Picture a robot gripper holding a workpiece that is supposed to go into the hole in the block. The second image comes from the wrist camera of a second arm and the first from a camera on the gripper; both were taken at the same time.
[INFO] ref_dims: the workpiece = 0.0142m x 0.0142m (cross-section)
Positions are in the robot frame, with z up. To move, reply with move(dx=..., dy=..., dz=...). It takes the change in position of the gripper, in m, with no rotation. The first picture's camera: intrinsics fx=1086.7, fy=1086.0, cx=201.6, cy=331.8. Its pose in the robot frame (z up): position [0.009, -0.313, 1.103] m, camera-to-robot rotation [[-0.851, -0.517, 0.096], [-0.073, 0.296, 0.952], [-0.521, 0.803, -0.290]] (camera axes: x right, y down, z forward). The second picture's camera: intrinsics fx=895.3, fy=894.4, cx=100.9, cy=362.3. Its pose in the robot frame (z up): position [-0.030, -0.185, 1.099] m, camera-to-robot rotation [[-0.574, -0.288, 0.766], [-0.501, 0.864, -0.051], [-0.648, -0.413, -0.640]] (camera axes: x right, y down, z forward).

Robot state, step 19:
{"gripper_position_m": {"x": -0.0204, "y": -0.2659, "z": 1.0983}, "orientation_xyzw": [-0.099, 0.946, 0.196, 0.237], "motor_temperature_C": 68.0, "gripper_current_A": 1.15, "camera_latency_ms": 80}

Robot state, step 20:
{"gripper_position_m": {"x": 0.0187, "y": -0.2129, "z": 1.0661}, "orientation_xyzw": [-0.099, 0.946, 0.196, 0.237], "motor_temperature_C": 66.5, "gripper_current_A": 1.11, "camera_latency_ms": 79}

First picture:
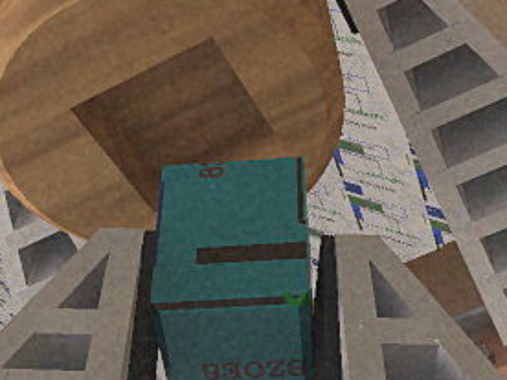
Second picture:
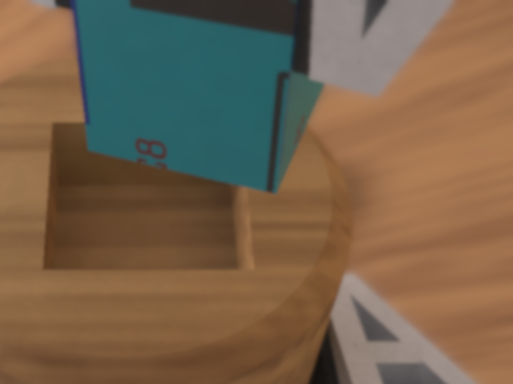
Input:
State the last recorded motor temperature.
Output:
66.5 C
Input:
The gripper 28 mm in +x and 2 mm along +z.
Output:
move(dx=0.0280, dy=0.0000, dz=0.0020)
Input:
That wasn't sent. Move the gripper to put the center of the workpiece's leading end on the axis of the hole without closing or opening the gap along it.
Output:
move(dx=0.0052, dy=-0.0006, dz=0.0029)
